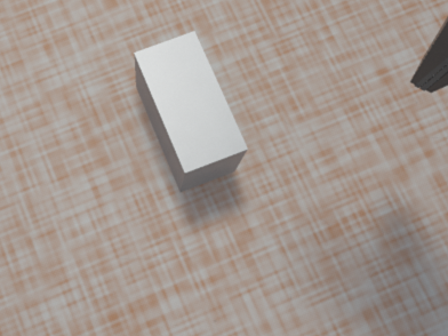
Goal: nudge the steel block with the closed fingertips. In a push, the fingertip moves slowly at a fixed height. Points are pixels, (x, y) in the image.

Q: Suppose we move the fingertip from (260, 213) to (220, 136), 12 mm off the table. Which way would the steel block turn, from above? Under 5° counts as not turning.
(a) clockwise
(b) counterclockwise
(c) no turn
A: b
